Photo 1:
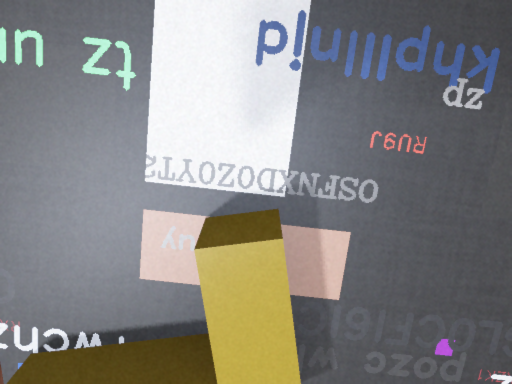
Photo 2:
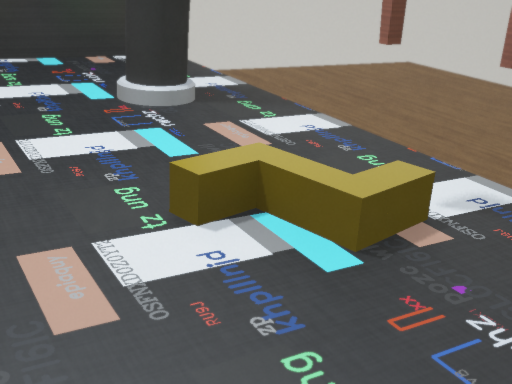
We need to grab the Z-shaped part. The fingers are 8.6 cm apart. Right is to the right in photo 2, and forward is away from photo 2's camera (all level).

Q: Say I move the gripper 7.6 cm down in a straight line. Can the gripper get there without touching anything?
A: Yes.
